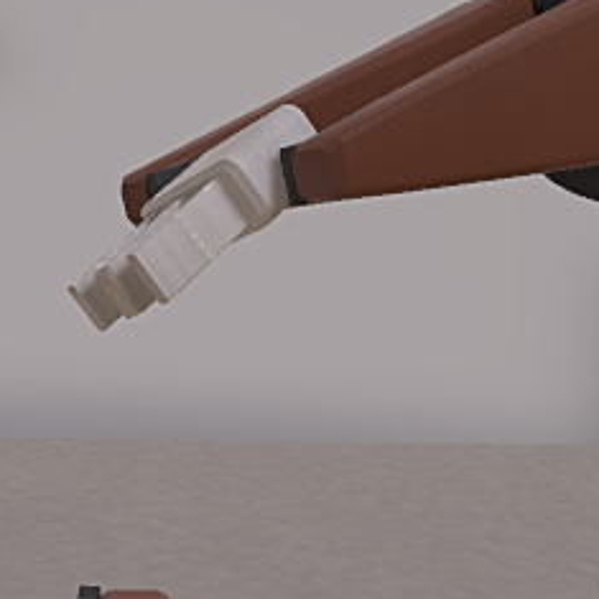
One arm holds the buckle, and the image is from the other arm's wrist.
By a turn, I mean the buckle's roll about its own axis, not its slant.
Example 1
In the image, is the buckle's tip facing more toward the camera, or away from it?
toward
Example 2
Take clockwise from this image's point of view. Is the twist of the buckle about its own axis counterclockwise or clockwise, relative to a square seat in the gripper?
counterclockwise
